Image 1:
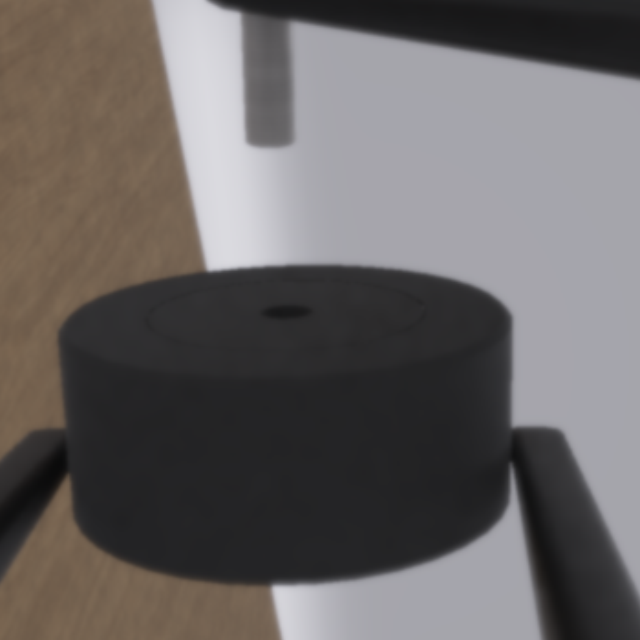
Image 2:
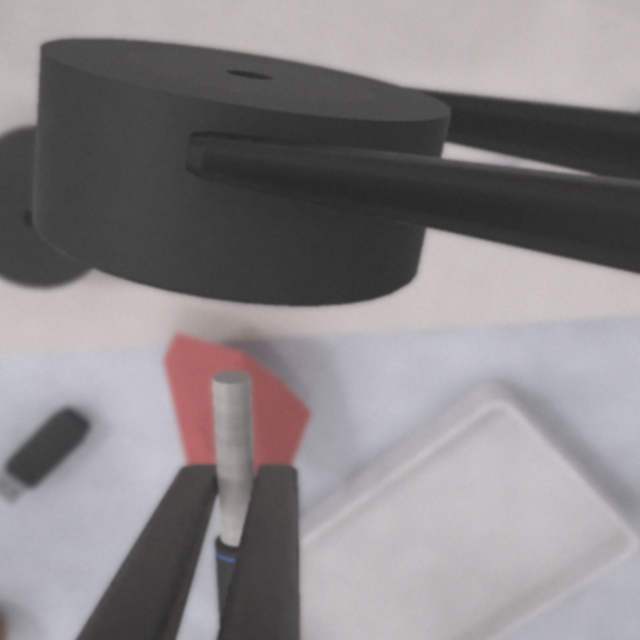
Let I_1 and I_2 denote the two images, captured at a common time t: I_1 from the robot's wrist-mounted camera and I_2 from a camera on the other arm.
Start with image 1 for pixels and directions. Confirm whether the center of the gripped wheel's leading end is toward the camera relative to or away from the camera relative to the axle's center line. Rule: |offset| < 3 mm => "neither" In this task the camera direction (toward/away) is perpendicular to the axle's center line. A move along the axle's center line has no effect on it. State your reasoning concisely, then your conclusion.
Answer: Image 1: leading end at (286, 311), axle at (270, 140)
Image 2: leading end at (228, 241), axle at (231, 376)
Let g be the gap along the axis, d the offset away from image 1's camera, and s the offset to the right in image 1
s ≈ 1.3 mm
In image 1 it looks 18.5 mm out along the axis: 0.95 g - 0.3 d = 18.5
In image 2 it looks 0.4 mm across the axis (right is positive): -0.98 d - 0.21 s = 0.4
Solving: g = 19.3 mm, d = -0.7 mm
Final answer: neither
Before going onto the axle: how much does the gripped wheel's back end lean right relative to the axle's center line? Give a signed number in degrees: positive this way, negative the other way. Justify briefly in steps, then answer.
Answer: Leading end at (286, 311)
20 mm back along its center line: (292, 482)
If it were straight, that would be at (289, 468)
The difference has a component of 2.5 px right
At about 8.7 px/mm, that's 2.5 / 8.7 = 0.3 mm
Its back end leans asin(0.3 / 20) = 1° that way, so its leading end points left
Final answer: 1
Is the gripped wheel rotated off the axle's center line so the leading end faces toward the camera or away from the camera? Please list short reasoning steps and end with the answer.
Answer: Leading end at (286, 311)
20 mm back along its center line: (292, 482)
If it were straight, that would be at (289, 468)
The difference has a component of 15.9 px toward the camera
At about 4.57 px/mm, that's 15.9 / 4.57 = 3.5 mm
Its back end leans asin(3.5 / 20) = 10° that way, so its leading end points away from the camera
Final answer: Away
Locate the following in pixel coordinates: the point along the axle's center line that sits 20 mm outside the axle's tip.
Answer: (275, 316)
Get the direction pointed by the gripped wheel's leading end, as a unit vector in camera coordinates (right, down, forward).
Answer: [-0.02, -0.96, -0.29]
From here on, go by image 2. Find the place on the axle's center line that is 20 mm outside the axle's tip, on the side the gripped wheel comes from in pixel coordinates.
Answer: (224, 232)
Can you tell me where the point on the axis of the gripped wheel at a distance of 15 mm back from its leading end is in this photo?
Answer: (243, 123)
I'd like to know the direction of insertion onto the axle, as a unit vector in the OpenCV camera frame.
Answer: [0.02, 0.93, 0.38]
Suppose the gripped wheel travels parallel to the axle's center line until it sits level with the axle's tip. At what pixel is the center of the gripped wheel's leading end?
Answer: (234, 380)
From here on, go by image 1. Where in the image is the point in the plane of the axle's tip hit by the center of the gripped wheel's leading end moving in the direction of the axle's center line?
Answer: (282, 142)
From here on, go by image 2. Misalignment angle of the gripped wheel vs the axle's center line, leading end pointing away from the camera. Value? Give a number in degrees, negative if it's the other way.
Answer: 3
